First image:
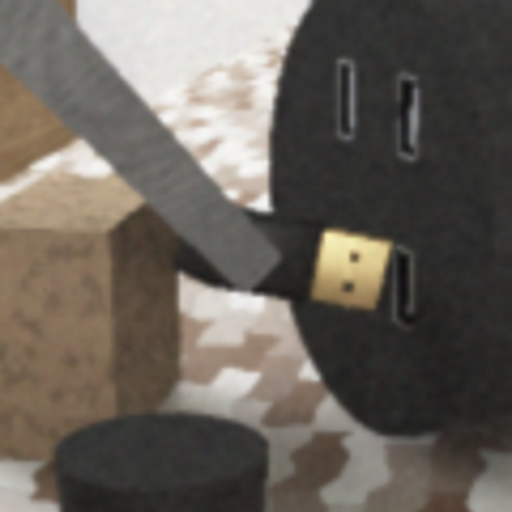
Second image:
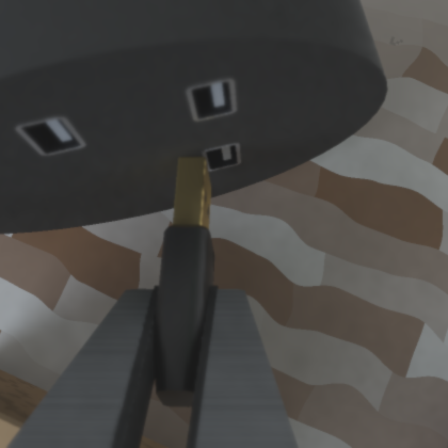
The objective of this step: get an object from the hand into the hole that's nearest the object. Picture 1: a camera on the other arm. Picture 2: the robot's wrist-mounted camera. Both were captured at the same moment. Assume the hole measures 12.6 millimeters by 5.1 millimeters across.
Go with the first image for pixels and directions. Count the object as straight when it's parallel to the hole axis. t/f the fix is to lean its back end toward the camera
true

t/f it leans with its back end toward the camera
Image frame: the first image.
false

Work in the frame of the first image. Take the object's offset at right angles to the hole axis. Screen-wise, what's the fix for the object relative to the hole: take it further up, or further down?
Take it further down on the screen.

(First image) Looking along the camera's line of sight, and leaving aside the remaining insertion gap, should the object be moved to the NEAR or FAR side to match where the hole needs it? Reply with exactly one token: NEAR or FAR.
NEAR

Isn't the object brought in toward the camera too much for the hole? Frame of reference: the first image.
No
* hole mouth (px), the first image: (404, 287)
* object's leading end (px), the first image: (380, 274)
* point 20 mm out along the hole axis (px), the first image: (297, 301)
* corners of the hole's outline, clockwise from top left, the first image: (397, 248), (412, 255), (410, 327), (395, 319)
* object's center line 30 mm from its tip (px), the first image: (209, 244)
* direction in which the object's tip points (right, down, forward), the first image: [0.95, 0.16, 0.28]
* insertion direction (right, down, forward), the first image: [0.89, -0.12, 0.45]
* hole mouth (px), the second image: (222, 157)
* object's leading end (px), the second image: (195, 172)
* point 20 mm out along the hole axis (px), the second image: (248, 275)
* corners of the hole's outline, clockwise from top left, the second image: (205, 151), (235, 144), (237, 163), (210, 170)
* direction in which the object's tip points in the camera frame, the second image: [0.01, -0.80, 0.61]
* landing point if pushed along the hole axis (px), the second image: (193, 162)
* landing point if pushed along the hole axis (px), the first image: (389, 272)

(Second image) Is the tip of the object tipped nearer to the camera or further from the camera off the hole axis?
further

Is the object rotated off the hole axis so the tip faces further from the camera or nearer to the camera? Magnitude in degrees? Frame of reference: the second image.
further, 13 degrees
